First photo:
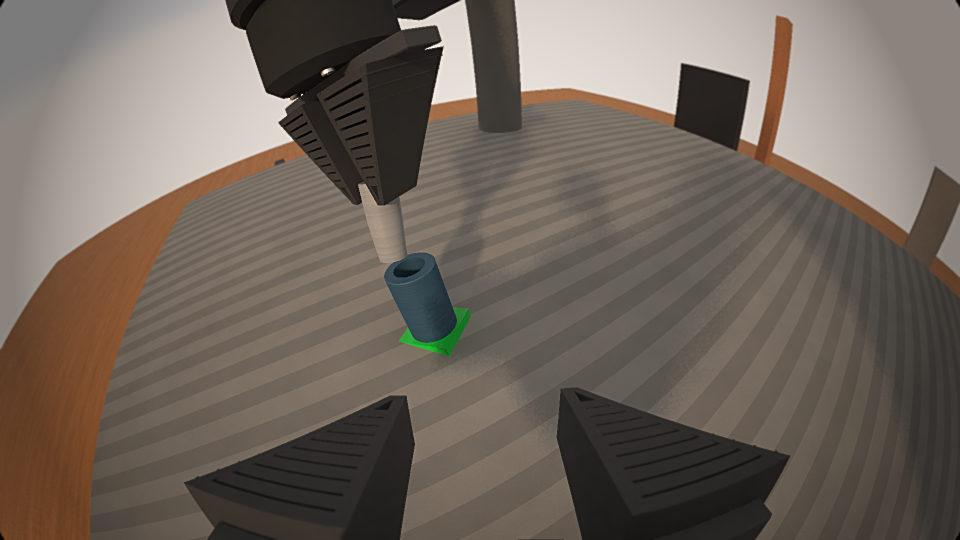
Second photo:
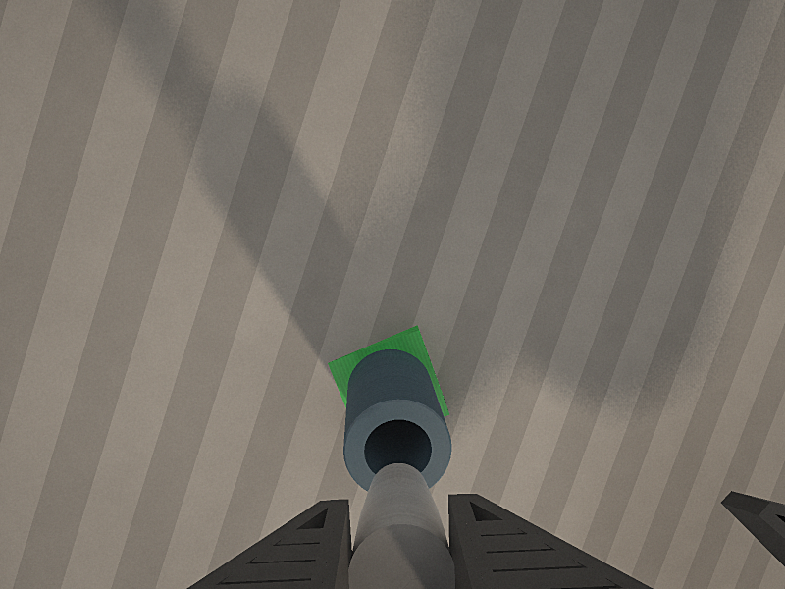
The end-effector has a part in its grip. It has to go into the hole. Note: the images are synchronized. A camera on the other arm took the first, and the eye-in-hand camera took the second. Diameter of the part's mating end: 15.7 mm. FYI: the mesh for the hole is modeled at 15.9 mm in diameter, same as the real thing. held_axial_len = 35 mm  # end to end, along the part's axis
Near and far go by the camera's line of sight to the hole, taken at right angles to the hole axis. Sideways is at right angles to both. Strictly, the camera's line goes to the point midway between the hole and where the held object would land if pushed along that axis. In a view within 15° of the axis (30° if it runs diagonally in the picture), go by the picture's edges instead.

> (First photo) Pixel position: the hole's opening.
x=409, y=267
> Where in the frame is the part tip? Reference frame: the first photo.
x=393, y=257
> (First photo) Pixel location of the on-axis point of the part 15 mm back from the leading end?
x=386, y=225
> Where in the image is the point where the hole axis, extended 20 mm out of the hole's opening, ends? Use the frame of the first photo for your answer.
x=394, y=230
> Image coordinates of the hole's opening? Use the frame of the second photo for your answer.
x=398, y=451
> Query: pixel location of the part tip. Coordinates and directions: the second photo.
x=398, y=492
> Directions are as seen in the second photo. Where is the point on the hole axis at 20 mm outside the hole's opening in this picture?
x=404, y=501
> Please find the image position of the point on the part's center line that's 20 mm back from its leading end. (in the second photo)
x=400, y=533
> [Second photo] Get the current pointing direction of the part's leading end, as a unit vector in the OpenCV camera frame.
[0.00, 0.00, 1.00]
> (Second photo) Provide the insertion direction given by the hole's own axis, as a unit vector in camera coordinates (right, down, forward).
[-0.06, -0.21, 0.98]
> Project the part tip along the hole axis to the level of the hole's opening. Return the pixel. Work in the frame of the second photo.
x=396, y=470
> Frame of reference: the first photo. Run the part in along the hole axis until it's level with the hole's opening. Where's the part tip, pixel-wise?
x=400, y=273
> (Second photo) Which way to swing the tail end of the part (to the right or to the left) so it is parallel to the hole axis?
right
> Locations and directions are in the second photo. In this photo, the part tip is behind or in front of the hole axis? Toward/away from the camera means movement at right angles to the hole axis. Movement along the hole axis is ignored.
behind
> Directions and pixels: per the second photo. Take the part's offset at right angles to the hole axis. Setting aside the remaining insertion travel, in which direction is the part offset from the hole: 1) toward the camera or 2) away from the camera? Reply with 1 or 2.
2
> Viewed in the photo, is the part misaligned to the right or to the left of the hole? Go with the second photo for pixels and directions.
Left
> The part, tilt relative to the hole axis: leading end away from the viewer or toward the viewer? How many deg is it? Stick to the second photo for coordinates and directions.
12 deg away
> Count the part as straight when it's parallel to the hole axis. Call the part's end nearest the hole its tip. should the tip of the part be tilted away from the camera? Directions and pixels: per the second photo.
no
